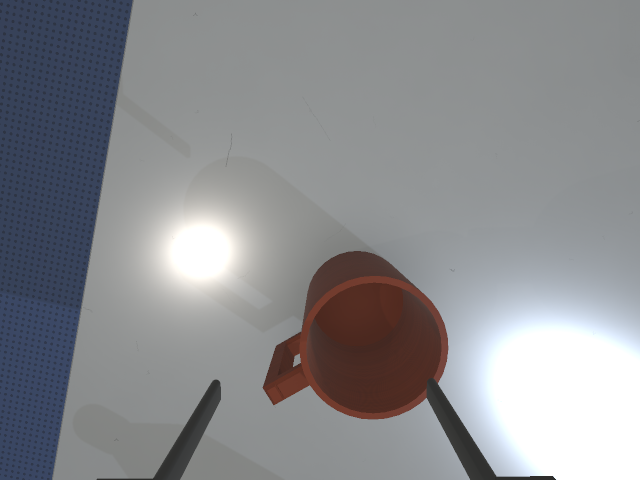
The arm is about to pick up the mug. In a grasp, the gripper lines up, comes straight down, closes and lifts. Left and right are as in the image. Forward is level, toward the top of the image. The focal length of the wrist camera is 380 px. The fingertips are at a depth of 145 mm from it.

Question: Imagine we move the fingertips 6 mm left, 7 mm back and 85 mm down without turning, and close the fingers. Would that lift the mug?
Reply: Yes.

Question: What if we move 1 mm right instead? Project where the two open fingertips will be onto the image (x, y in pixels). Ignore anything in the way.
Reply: (225, 389) and (429, 388)

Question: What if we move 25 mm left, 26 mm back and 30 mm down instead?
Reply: (186, 410) and (353, 409)
